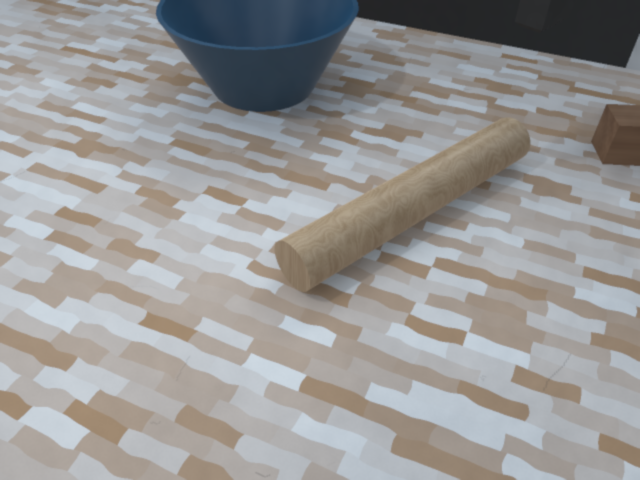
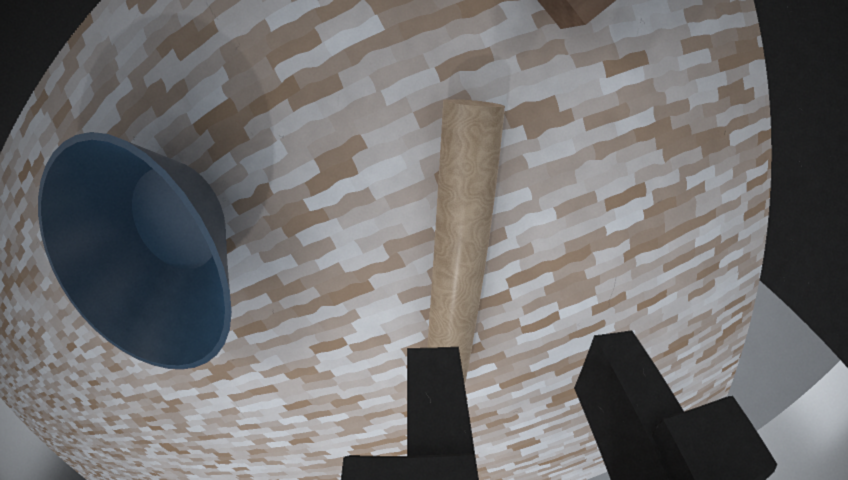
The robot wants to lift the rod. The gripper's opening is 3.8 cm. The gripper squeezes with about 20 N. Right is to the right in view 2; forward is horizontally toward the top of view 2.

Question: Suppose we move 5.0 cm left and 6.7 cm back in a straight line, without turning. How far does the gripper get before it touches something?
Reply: All the way
